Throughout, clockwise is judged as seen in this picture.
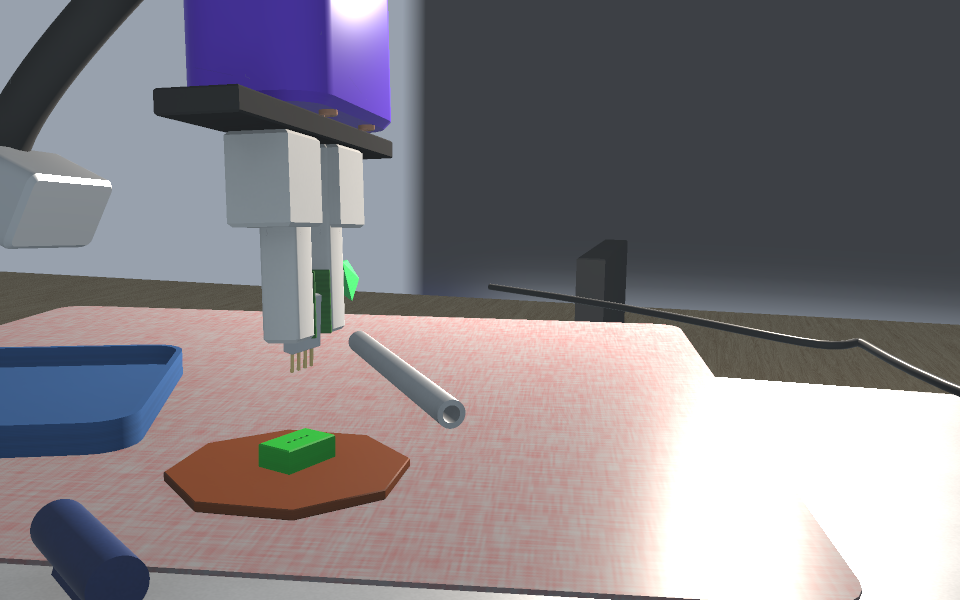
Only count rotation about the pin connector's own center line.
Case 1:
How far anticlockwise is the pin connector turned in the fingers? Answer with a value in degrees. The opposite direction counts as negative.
-24.6
